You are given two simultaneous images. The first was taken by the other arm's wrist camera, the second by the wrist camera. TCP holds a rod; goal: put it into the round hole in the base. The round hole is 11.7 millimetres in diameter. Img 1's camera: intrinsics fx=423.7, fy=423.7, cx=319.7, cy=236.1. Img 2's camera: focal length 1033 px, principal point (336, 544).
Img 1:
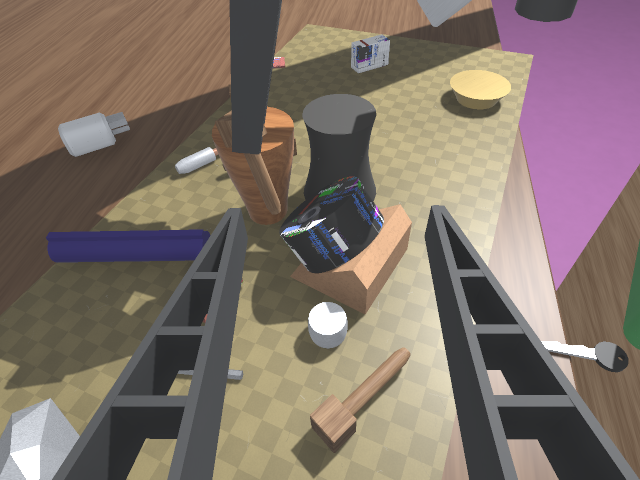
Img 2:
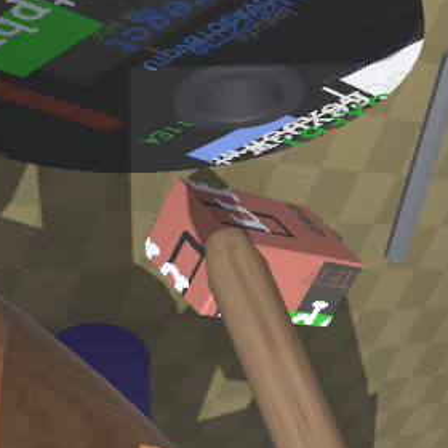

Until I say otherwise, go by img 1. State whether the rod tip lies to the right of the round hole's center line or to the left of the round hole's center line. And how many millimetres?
left, 16 mm
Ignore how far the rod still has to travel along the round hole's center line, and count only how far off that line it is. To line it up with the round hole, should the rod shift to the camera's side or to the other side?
the camera's side
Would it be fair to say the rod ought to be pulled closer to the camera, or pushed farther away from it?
pulled
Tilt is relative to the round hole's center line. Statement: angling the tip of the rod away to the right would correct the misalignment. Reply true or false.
true
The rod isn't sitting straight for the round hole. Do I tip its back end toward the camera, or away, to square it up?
Away
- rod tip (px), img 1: (276, 211)
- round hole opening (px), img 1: (308, 214)
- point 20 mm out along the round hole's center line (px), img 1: (290, 190)
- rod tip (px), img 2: (224, 241)
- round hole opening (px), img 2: (239, 102)
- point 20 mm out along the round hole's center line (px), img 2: (259, 252)
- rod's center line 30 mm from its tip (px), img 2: (297, 416)
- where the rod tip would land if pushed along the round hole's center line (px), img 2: (213, 154)
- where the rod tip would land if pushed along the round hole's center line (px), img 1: (287, 226)
